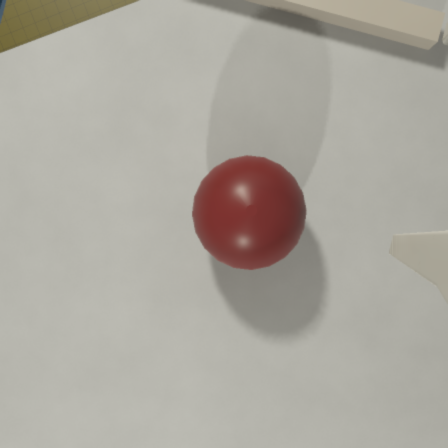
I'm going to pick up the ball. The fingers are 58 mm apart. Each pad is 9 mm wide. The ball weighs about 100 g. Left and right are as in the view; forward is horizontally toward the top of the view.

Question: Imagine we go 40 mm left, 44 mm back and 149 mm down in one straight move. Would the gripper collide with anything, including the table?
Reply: No
